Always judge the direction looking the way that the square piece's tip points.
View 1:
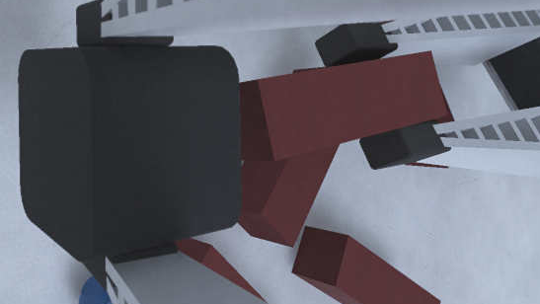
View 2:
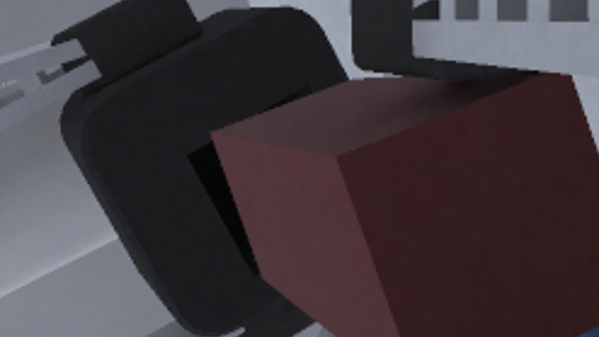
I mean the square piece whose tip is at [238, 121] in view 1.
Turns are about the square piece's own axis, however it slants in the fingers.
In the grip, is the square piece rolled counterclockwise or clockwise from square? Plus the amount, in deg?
17° counterclockwise
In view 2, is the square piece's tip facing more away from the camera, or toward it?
away
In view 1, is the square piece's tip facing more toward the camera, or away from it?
toward
